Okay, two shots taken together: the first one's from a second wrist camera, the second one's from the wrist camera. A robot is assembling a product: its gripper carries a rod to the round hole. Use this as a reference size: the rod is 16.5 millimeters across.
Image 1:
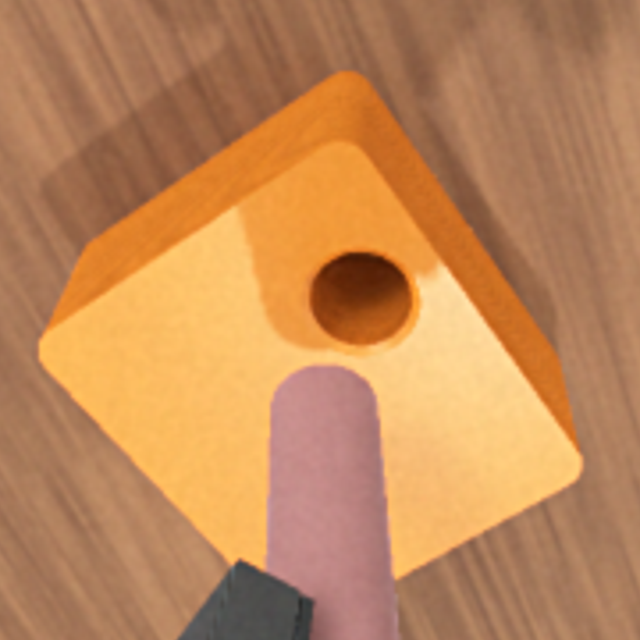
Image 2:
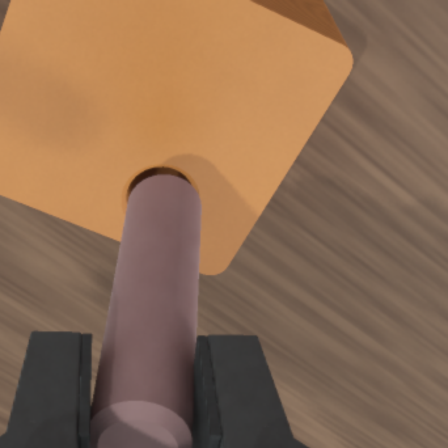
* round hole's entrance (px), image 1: (360, 303)
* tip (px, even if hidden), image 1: (324, 403)
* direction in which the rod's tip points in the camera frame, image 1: [-0.08, -0.59, 0.80]
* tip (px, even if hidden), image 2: (164, 204)
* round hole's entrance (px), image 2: (160, 200)
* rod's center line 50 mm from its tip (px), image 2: (149, 340)
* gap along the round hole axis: 19 mm
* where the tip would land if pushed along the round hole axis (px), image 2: (163, 165)
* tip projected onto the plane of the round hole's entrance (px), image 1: (329, 346)
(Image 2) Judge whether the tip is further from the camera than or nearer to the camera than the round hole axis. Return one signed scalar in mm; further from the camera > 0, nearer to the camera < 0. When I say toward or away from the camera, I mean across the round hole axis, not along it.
-9
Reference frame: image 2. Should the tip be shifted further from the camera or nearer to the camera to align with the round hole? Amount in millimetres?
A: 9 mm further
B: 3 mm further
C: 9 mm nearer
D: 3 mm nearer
A
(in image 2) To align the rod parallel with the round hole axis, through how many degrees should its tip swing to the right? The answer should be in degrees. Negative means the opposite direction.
-4
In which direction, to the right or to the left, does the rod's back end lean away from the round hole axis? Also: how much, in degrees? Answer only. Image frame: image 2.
left, 4°
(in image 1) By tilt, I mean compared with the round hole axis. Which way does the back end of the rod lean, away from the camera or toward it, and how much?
Away from the camera, 2 degrees.
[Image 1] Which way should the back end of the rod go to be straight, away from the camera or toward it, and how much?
Toward the camera, 2 degrees.
